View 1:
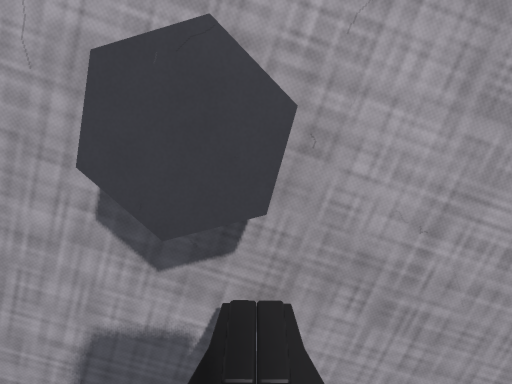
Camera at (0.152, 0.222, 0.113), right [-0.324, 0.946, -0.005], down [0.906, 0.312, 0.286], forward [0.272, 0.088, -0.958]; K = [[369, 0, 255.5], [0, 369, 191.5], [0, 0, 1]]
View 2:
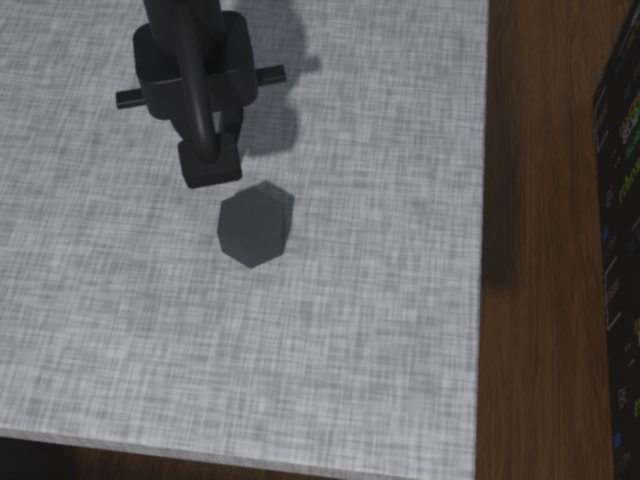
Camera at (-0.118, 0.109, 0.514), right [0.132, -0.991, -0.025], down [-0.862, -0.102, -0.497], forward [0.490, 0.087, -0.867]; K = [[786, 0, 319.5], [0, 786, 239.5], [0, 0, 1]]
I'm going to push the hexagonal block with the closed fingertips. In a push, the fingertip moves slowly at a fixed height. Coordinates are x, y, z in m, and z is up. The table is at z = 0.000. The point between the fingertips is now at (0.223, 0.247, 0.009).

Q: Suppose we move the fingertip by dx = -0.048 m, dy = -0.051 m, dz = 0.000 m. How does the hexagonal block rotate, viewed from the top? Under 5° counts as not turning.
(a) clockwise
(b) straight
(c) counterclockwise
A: a

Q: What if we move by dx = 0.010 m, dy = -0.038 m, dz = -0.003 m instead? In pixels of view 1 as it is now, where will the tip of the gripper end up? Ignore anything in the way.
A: (139, 309)
